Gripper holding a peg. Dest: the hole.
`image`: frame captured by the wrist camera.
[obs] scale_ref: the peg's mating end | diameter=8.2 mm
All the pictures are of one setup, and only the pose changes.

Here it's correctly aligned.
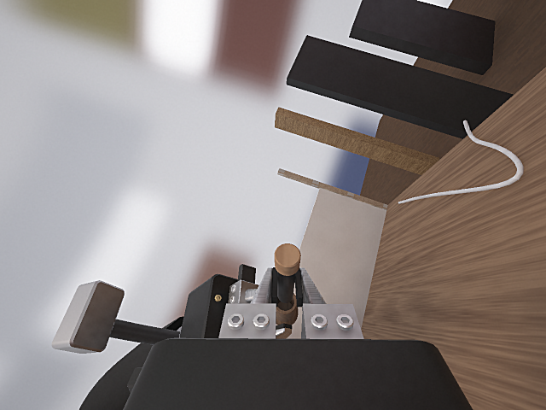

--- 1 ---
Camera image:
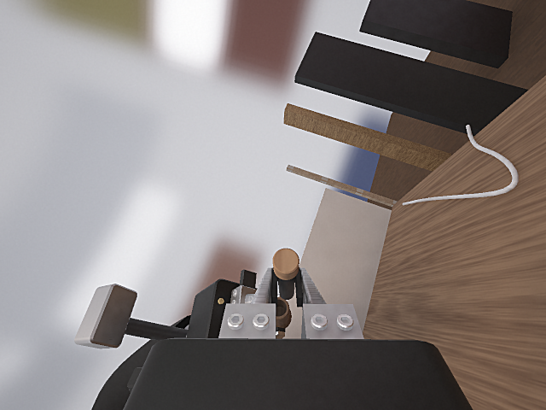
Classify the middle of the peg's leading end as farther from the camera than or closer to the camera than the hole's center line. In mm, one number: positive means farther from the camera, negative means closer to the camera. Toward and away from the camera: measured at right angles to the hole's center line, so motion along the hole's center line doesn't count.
0
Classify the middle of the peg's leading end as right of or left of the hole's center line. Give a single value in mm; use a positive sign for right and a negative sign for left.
5
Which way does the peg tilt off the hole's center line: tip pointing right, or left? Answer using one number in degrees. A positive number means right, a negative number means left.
0
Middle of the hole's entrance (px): x=278, y=307

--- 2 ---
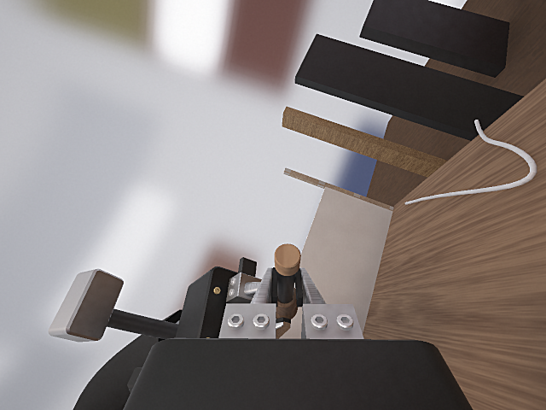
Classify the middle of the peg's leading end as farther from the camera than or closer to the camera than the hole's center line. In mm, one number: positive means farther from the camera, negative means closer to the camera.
-1
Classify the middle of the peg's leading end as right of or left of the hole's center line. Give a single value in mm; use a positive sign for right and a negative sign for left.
1
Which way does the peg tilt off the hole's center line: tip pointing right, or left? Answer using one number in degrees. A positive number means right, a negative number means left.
0
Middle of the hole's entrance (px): x=284, y=294

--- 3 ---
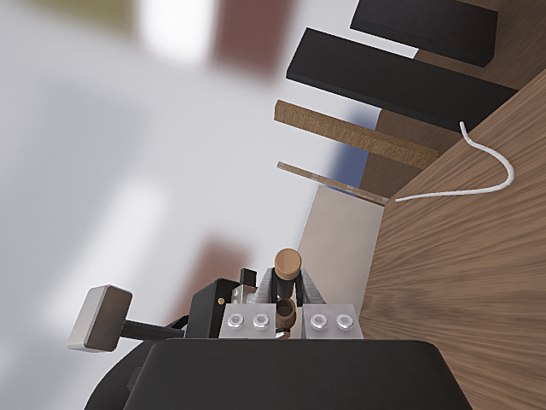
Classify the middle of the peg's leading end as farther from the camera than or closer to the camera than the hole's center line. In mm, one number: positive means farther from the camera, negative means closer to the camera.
2
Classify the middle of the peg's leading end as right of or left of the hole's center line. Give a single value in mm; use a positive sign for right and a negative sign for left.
0
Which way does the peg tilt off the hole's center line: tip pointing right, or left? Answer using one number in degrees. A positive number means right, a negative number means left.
-1
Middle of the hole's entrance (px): x=284, y=307

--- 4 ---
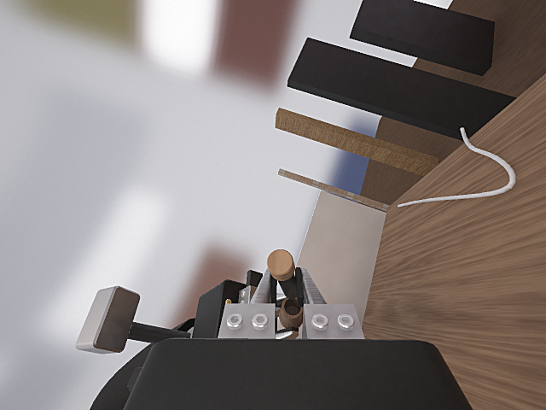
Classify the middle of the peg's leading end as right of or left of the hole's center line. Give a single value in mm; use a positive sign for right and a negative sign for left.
-2
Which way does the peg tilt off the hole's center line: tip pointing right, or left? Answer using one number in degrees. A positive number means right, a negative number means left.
7
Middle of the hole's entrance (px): x=292, y=306
